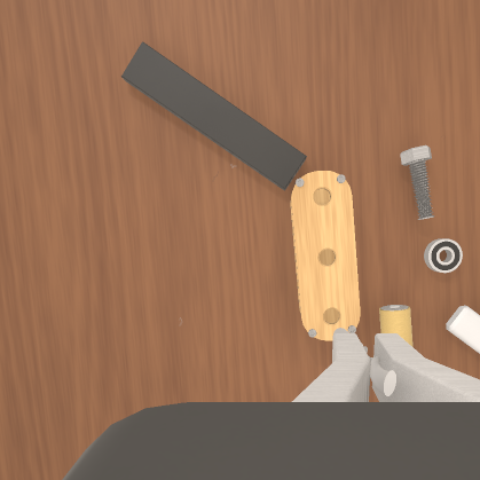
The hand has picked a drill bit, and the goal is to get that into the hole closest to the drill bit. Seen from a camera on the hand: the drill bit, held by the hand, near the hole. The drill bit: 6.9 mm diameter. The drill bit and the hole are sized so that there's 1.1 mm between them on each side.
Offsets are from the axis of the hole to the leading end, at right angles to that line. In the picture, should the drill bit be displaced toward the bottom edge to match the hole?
No
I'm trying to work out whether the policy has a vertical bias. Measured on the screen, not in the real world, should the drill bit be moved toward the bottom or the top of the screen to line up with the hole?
Top
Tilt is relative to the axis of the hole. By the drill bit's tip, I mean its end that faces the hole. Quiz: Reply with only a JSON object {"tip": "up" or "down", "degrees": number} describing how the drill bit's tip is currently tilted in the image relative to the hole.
{"tip": "down", "degrees": 6}
